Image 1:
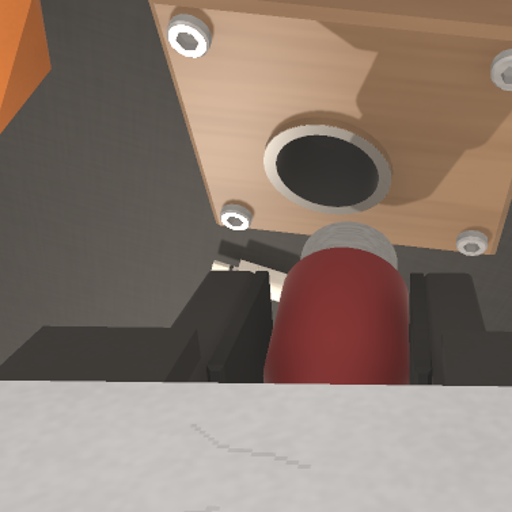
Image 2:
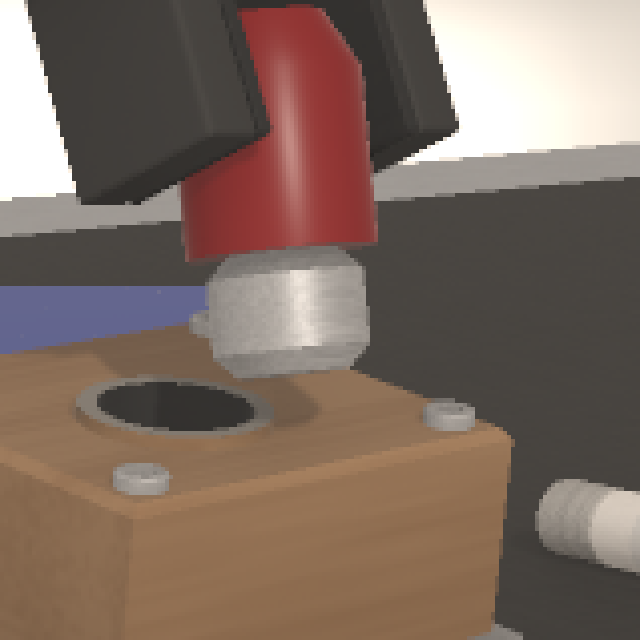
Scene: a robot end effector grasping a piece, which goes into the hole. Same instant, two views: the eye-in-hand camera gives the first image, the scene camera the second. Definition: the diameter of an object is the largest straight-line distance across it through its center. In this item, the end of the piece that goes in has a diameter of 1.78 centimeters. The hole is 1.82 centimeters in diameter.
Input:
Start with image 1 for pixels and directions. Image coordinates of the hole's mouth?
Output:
(327, 173)
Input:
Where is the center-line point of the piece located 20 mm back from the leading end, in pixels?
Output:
(343, 322)
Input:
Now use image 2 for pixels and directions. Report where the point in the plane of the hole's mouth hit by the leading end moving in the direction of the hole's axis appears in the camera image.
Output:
(288, 433)
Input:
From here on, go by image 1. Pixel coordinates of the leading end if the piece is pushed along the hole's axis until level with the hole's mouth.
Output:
(355, 225)
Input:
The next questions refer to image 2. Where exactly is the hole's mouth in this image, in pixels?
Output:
(176, 406)
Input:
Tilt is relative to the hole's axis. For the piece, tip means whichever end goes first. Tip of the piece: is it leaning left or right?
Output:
Right.
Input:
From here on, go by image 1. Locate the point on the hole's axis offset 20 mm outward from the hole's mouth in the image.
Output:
(308, 266)
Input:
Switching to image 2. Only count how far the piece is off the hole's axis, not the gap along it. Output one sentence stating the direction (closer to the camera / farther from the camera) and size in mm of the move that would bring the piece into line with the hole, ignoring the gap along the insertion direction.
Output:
Move it 7 mm farther from the camera.
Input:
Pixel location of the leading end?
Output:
(294, 374)
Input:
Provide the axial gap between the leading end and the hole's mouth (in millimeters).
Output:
7
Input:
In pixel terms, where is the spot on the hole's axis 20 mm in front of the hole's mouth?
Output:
(191, 239)
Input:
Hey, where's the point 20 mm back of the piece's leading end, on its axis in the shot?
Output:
(277, 199)
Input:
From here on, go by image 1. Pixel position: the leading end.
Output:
(350, 255)
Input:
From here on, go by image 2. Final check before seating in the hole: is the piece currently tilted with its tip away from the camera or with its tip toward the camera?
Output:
It is tilted with its tip 18° toward the camera.
